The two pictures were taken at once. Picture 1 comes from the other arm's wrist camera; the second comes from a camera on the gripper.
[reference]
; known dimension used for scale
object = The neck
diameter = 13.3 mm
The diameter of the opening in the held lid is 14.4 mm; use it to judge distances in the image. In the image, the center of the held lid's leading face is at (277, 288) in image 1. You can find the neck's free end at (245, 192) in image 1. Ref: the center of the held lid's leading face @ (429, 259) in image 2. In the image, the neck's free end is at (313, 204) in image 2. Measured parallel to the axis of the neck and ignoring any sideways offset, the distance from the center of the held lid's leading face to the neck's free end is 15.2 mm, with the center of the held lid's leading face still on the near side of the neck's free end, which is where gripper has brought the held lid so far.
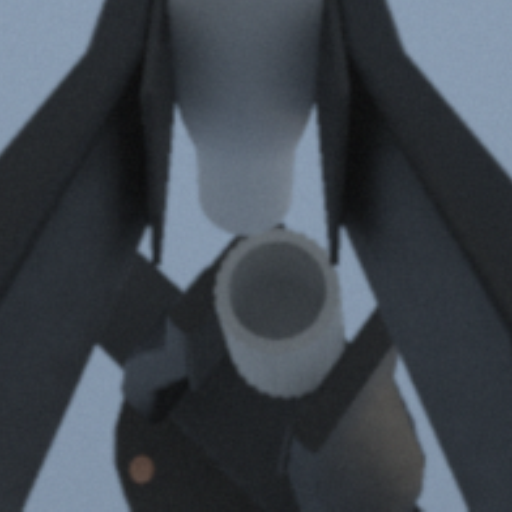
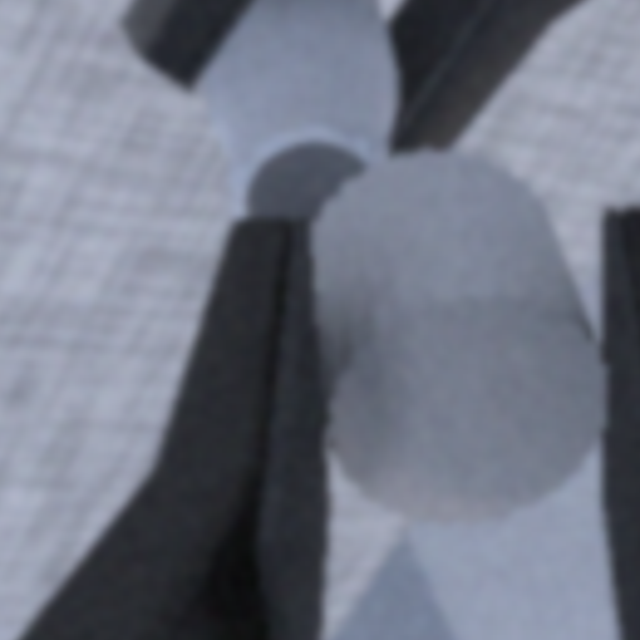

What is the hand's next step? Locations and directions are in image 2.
Tilt the held lid's tail end 7° towards the camera, pivoting on its leading end. Shift the held lid 8.0 mm left and 1.3 mm away from the camera. Then slide it straight on.
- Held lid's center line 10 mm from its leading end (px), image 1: (282, 315)
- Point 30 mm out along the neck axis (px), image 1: (245, 291)
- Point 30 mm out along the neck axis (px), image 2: (334, 403)
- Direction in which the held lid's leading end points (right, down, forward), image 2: [-0.17, -0.46, 0.87]
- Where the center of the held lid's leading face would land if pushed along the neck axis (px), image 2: (410, 172)
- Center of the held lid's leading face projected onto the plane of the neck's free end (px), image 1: (279, 236)
